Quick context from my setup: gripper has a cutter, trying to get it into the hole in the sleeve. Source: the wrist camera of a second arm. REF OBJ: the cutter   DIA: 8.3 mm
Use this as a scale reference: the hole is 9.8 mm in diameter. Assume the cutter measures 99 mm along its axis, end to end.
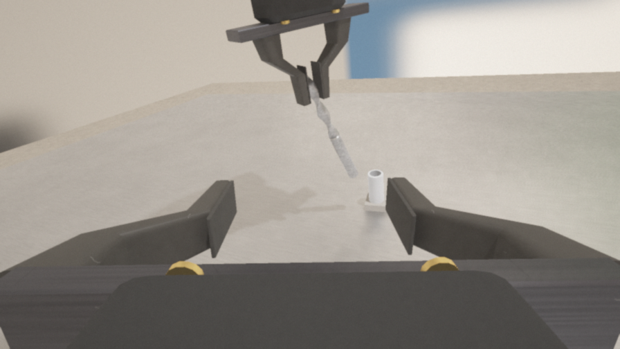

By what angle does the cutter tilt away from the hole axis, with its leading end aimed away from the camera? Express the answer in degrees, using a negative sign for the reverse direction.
14
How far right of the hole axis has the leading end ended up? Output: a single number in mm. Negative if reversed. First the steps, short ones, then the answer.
Leading end at x=353, y=175, hole at x=375, y=173
Gap along the axis ≈ 4.9 mm
Pushed straight in, it lands at x=354, y=180
Its miss has a component of 21.5 px left
Scale that way ≈ 1.21 px/mm
Offset = 21.5 / 1.21 = 17.8 mm
Answer: -17.8
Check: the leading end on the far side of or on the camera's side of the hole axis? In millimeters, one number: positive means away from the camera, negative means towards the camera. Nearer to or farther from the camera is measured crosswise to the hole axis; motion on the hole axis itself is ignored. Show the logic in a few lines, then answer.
Leading end at x=353, y=175, hole at x=375, y=173
Gap along the axis ≈ 4.9 mm
Pushed straight in, it lands at x=354, y=180
Its miss has a component of 5.5 px towards the camera
Scale that way ≈ 0.63 px/mm
Offset = 5.5 / 0.63 = 8.7 mm
Answer: -8.7
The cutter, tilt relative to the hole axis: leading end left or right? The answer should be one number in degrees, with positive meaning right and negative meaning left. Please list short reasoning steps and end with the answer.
Leading end at x=353, y=175
50 mm back along its center line: x=331, y=130
If it were straight, that would be at x=348, y=118
The difference has a component of 17.7 px left
At about 1.36 px/mm, that's 17.7 / 1.36 = 13.0 mm
Its back end leans asin(13.0 / 50) = 15° that way, so its leading end points right
Answer: 15
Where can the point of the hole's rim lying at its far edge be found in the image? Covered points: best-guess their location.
x=374, y=170
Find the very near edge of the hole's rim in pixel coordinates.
x=375, y=176
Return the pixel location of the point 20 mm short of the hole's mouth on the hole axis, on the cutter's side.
x=374, y=152
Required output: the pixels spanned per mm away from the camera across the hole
0.6
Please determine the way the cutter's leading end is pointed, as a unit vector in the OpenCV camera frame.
[0.41, 0.66, 0.63]
